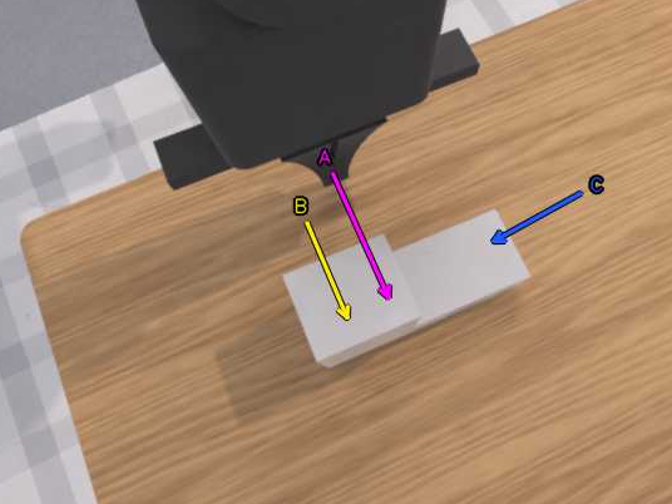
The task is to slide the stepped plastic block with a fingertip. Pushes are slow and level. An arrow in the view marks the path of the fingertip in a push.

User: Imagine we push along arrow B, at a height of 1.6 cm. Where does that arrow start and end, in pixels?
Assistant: From (307, 223) to (347, 317)

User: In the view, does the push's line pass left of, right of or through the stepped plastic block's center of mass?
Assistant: Left of it

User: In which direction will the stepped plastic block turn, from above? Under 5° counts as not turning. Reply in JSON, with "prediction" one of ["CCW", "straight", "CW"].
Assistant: {"prediction": "CCW"}
